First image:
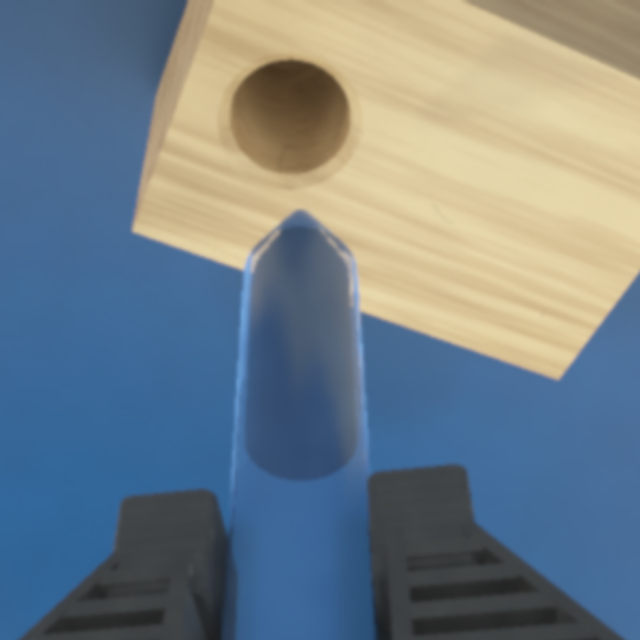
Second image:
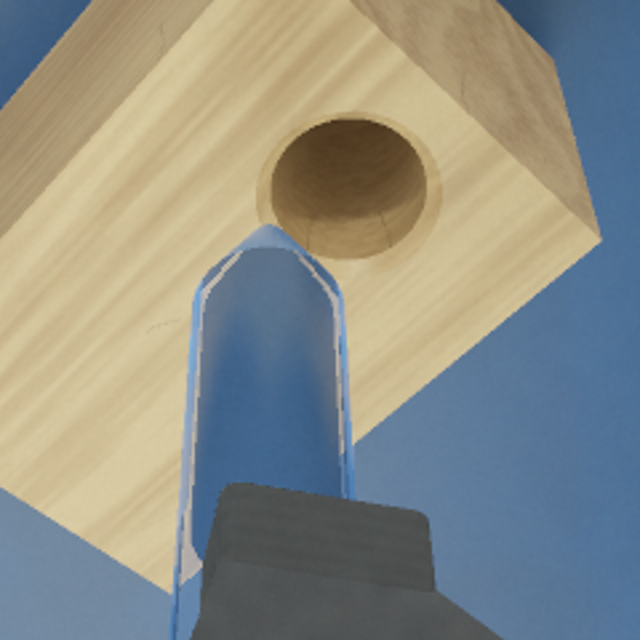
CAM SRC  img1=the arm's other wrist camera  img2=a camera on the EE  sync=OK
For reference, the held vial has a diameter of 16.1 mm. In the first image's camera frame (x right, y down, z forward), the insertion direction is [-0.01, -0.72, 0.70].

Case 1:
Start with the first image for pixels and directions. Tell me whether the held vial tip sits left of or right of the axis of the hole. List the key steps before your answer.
Tip at (300, 221), hole at (290, 124)
Gap along the axis ≈ 11.9 mm
Pushed straight in, it lands at (300, 180)
Its miss has a component of 9.7 px right
Scale that way ≈ 6.48 px/mm
Offset = 9.7 / 6.48 = 1.5 mm
Final answer: right

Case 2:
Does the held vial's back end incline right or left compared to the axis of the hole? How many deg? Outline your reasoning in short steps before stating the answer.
Tip at (300, 221)
50 mm back along its center line: (300, 446)
If it were straight, that would be at (303, 447)
The difference has a component of 2.4 px left
At about 8.38 px/mm, that's 2.4 / 8.38 = 0.3 mm
Its back end leans asin(0.3 / 50) = 0° that way
Final answer: 0°

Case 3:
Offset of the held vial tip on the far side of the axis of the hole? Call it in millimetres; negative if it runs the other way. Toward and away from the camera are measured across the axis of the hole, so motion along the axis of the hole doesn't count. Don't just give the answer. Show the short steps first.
The first image: tip at (300, 221), hole at (290, 124)
The second image: tip at (269, 240), hole at (348, 199)
Let g be the gap along the axis, d the offset away from the first image's camera, and s the offset to the right in the first image
s ≈ 1.5 mm
In the first image it looks 13.7 mm out along the axis: 0.45 g + 0.89 d - 0.01 s = 13.7
In the second image it looks 3.8 mm out along the axis: 0.5 g - 0.36 d + 0.79 s = 3.8
Solving: g = 12.0 mm, d = 9.4 mm
Final answer: 9.4
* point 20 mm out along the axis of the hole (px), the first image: (290, 193)
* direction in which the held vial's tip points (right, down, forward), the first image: [0.00, -0.72, 0.70]
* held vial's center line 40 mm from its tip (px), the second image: (267, 470)
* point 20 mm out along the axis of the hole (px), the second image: (354, 295)
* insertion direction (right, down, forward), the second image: [0.00, -0.72, 0.69]
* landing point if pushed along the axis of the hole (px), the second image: (269, 185)

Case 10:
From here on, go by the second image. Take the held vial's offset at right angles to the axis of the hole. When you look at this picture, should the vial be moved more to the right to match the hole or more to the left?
right

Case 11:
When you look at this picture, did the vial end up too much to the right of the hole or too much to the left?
left
